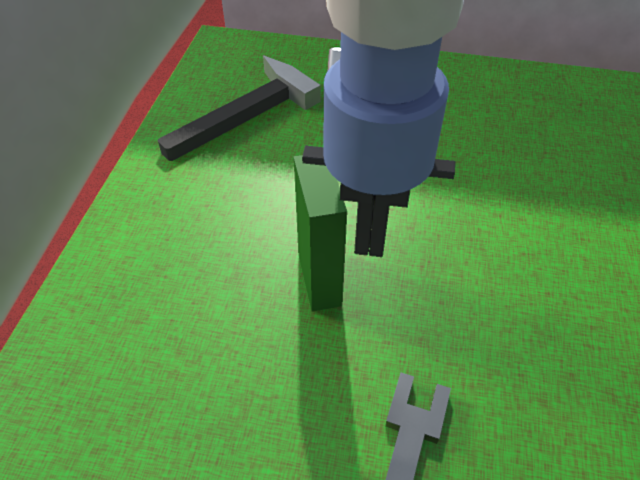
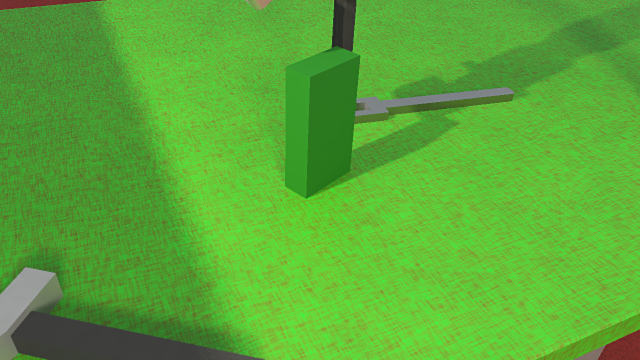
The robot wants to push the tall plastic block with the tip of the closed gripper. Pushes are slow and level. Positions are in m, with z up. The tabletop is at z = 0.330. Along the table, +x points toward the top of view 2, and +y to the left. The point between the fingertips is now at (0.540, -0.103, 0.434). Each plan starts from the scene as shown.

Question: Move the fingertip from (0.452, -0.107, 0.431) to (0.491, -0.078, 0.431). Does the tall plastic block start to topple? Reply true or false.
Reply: true

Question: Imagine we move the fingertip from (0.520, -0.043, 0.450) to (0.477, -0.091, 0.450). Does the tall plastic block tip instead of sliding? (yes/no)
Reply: yes
